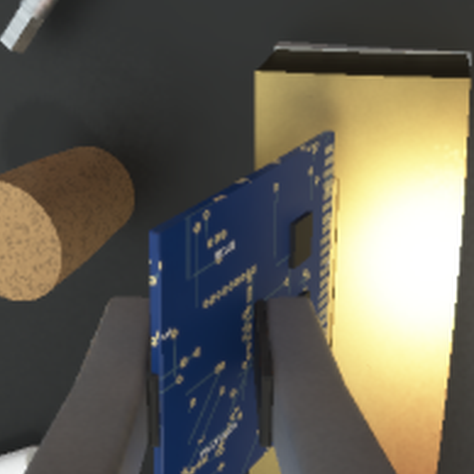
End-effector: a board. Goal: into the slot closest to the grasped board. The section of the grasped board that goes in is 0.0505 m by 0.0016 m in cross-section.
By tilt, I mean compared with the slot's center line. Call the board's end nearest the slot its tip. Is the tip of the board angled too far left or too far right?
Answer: Too far right

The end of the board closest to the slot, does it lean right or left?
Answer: It leans right.

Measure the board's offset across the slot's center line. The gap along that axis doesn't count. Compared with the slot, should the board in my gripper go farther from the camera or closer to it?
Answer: It should go farther from the camera.

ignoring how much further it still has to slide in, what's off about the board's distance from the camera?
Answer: it's too close

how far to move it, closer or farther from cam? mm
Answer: farther, 10.4 mm
